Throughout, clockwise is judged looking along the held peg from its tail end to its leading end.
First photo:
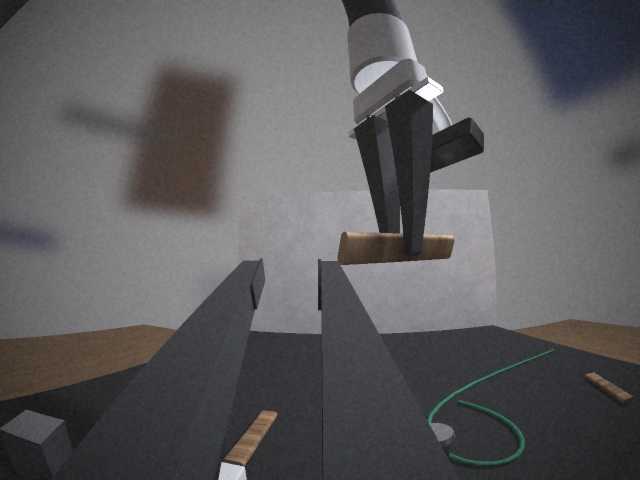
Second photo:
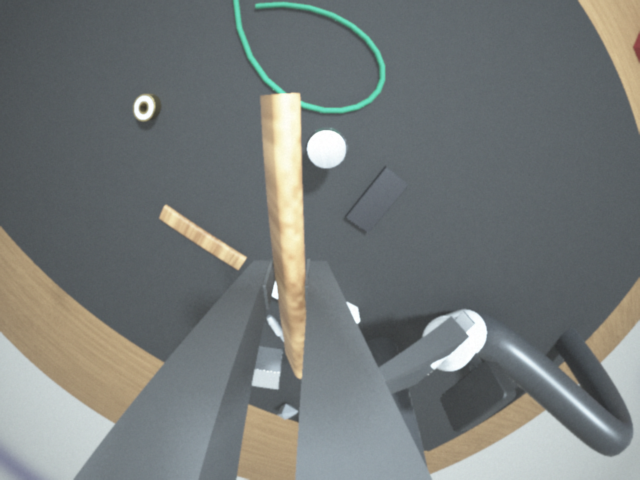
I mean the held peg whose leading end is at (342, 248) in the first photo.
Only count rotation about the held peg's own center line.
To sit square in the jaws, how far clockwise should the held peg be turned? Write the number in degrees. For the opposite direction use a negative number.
23
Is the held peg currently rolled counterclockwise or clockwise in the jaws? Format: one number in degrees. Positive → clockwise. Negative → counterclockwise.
-23
